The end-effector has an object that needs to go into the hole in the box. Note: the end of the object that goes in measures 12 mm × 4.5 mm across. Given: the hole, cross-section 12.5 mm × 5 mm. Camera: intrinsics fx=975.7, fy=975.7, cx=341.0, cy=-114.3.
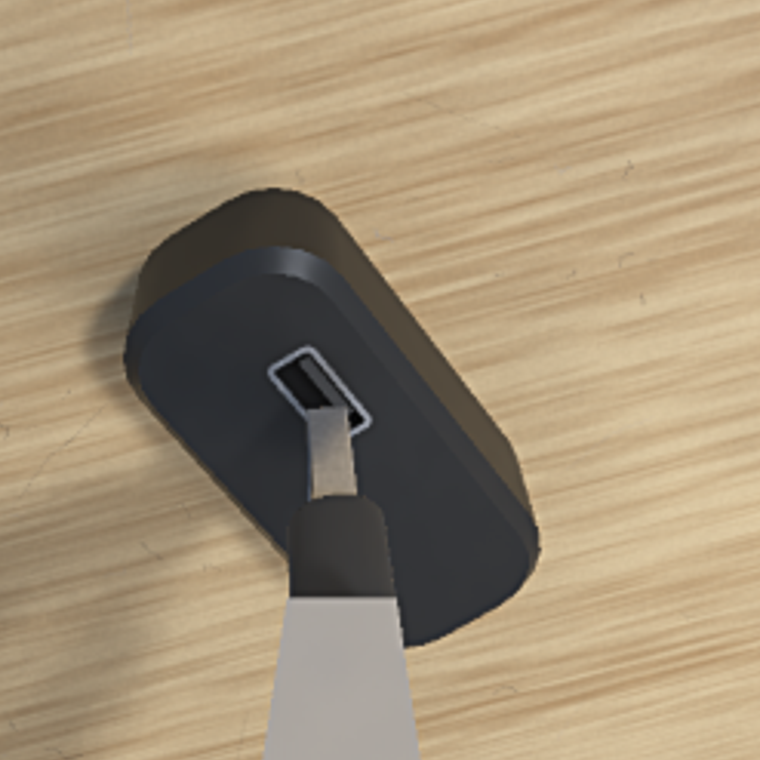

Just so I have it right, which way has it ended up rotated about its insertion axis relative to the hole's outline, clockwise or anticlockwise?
Clockwise

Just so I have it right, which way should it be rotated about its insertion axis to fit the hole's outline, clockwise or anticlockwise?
Anticlockwise

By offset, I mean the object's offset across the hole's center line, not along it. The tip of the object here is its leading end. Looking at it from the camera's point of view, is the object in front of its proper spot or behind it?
behind

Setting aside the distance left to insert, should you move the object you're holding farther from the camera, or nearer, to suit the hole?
Nearer

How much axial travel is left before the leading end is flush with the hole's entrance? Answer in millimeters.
3.8 mm

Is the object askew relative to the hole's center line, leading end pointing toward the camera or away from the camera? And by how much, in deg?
toward, 3 degrees

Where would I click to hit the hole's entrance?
[320, 396]

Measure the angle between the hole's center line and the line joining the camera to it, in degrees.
43 degrees

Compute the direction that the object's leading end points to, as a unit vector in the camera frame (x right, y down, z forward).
[-0.09, -0.31, 0.95]

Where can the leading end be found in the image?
[326, 447]

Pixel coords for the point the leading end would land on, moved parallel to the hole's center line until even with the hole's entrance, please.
[324, 421]

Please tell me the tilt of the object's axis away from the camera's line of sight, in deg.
48 degrees

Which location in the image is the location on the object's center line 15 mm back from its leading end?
[338, 578]

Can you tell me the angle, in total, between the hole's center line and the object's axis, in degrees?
3 degrees
